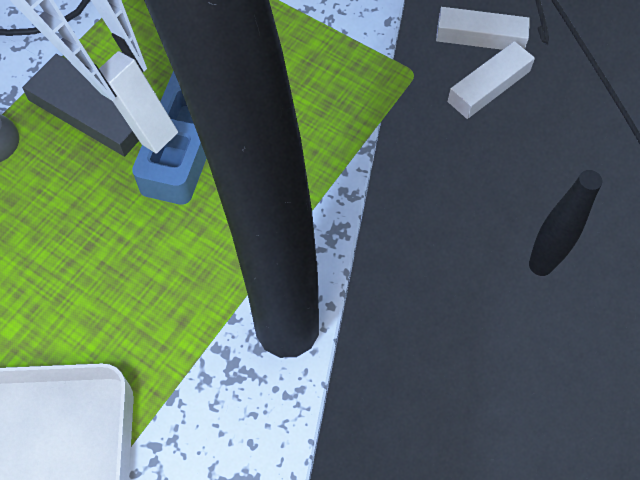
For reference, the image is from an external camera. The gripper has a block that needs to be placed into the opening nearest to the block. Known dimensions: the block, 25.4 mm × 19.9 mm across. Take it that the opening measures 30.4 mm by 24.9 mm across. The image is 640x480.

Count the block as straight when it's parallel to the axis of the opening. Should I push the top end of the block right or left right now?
Right
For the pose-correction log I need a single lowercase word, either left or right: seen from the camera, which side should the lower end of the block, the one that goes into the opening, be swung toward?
left
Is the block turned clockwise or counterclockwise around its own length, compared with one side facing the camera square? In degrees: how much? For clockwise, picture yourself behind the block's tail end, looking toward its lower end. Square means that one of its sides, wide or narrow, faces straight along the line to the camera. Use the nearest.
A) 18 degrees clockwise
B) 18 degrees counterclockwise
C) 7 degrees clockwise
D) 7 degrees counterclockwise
B
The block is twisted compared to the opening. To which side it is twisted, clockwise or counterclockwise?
Clockwise
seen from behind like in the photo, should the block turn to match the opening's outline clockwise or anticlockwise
anticlockwise
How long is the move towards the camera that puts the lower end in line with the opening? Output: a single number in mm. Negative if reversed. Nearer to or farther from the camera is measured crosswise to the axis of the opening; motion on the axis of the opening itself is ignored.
-0.1
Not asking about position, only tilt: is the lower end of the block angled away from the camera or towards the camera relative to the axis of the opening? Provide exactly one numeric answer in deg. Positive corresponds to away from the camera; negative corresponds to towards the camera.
-11
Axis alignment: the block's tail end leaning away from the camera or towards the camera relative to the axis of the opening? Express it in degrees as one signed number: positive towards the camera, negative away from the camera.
-11
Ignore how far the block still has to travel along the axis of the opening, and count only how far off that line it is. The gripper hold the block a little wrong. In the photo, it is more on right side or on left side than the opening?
Left side
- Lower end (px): (160, 138)
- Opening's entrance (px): (169, 148)
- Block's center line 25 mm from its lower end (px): (146, 117)
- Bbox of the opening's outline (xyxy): [148, 129, 189, 166]
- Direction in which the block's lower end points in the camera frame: [0.25, 0.53, 0.81]
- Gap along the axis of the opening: 16.3 mm
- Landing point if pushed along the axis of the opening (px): (163, 149)
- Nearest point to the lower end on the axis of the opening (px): (165, 136)
